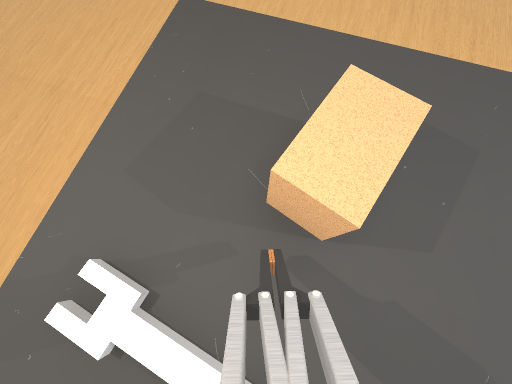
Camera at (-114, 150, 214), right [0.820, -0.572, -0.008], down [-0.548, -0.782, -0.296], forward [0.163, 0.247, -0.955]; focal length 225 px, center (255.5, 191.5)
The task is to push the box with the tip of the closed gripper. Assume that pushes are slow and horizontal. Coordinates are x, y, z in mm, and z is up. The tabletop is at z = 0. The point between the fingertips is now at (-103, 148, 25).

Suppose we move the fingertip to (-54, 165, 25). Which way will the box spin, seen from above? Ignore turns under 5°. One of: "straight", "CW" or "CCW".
straight
